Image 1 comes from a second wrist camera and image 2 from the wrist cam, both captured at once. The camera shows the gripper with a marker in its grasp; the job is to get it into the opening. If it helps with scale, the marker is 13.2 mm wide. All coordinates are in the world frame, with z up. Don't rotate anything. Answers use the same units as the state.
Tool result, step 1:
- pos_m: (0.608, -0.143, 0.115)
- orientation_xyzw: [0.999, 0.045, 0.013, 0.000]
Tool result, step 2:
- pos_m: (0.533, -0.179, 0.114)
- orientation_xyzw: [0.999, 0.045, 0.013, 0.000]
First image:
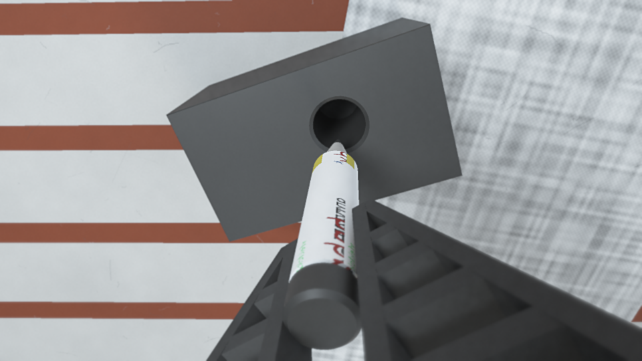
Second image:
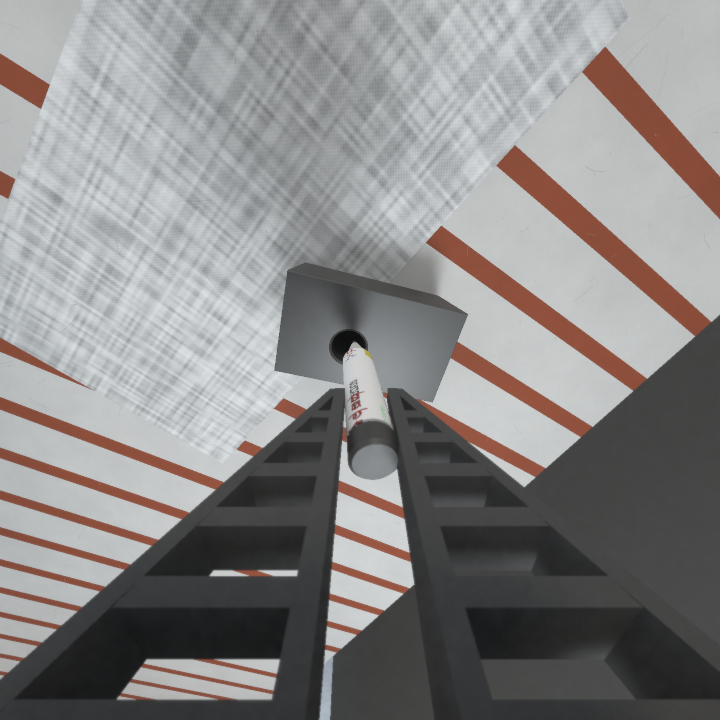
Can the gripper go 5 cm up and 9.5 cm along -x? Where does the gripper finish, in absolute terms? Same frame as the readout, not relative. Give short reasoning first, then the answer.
Now at (0.533, -0.179, 0.114)
Move by (-0.095, 0.000, 0.050)
x: 0.533 - 0.095 = 0.438
y: -0.179 + 0.000 = -0.179
z: 0.114 + 0.050 = 0.164
Final answer: (0.438, -0.179, 0.164)
